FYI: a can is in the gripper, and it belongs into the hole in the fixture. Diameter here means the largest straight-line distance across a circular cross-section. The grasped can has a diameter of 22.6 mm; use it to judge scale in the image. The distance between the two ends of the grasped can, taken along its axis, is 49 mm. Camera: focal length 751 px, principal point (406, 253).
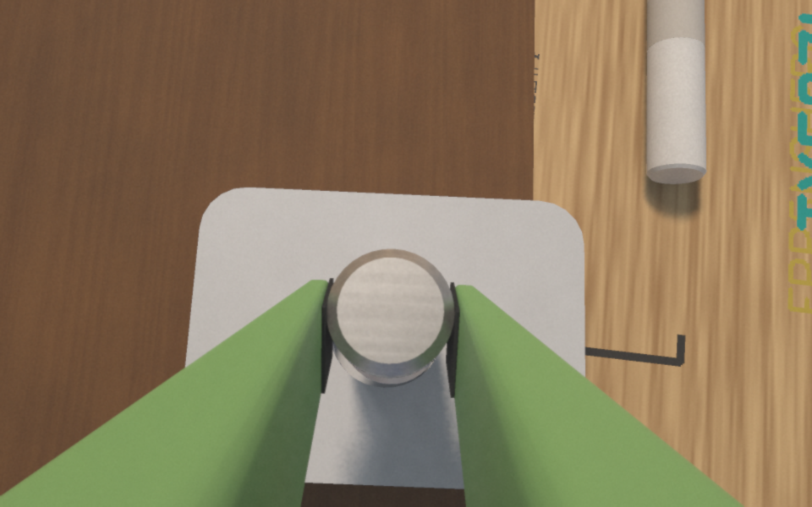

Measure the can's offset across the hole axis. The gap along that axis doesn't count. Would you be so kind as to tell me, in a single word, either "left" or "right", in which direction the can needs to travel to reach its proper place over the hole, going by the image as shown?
left

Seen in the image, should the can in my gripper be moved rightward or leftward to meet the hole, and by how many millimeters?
Leftward, 1.2 mm

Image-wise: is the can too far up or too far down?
Too far down

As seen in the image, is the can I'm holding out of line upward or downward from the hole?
downward
